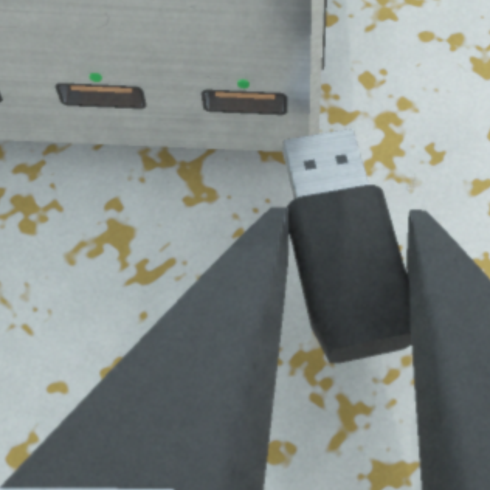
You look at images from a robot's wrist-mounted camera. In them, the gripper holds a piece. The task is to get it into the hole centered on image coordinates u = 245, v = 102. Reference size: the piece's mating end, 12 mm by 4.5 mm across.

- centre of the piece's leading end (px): (318, 140)
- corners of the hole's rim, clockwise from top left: (204, 91), (283, 95), (284, 113), (207, 109)
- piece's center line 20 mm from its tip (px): (344, 245)
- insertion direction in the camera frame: [0.00, -0.86, 0.50]
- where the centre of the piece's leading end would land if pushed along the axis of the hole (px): (318, 124)

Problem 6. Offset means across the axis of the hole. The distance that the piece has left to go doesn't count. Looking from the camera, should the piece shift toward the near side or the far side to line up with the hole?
Near side

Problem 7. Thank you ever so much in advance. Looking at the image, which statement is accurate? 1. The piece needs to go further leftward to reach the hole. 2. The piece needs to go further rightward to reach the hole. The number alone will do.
1

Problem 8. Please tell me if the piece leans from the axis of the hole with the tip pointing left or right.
left

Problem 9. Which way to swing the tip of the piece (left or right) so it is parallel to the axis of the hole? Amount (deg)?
14° right

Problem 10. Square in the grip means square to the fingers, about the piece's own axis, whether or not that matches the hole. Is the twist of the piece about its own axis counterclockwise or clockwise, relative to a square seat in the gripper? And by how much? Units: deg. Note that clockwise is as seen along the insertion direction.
3° clockwise

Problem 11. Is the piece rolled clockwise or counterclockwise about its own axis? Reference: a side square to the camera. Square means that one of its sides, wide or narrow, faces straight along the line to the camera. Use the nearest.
clockwise
